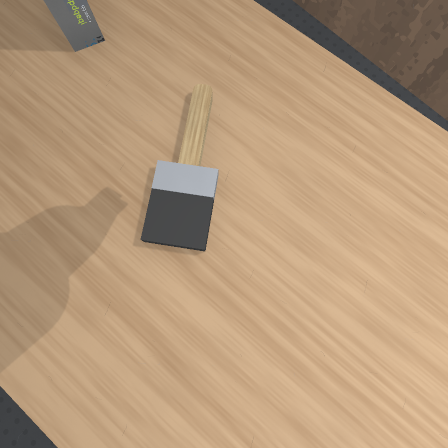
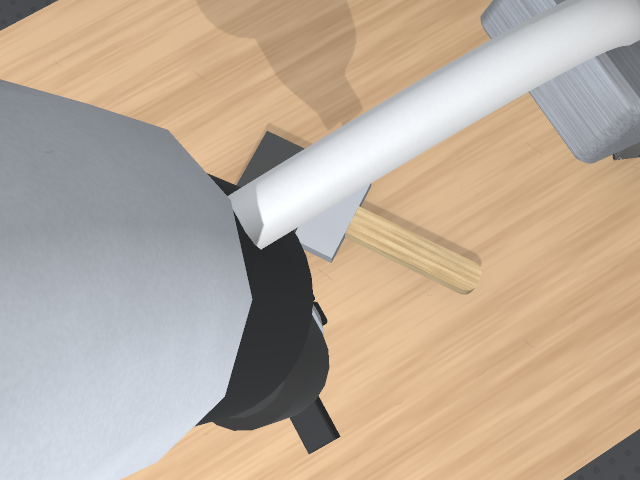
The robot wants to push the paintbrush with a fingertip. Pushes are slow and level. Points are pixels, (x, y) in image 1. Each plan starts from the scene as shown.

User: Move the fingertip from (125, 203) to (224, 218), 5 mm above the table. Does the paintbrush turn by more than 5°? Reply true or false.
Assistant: true

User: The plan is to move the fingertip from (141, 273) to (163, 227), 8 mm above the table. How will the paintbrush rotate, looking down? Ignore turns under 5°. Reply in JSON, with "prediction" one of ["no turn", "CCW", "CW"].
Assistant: {"prediction": "no turn"}

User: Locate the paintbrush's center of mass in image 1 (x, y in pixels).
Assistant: (186, 177)

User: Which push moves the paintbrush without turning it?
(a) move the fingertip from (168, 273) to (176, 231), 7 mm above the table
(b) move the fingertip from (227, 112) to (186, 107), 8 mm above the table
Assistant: (a)

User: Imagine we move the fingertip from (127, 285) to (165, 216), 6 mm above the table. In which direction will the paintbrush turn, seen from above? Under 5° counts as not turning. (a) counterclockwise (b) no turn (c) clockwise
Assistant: b

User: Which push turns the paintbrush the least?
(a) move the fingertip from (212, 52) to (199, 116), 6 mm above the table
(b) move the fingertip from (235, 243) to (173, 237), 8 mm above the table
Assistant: (a)

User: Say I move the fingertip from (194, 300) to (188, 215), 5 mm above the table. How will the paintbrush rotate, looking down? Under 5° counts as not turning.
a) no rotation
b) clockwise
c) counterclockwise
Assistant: a
